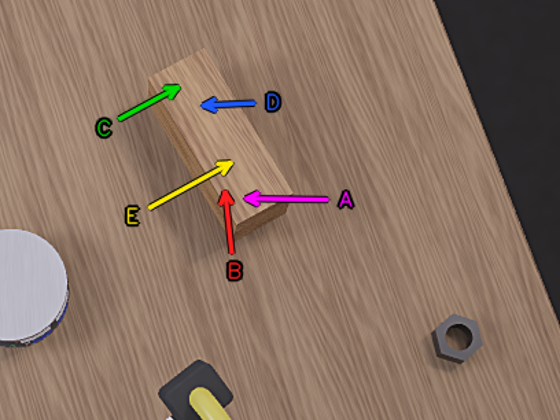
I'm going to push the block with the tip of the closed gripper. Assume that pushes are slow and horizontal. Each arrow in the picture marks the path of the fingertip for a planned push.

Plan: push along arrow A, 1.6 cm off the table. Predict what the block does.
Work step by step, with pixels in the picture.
The push goes from (326, 199) to (246, 198).
In the picture, it goes mostly left.
The center of mass is at (218, 146). Projected to the push's height, it's at (217, 151).
The push's line passes below the center of mass.
Pushing left, below the center of mass, turns it clockwise.
Answer: It slides, and turns clockwise by about 20° (seen from above).
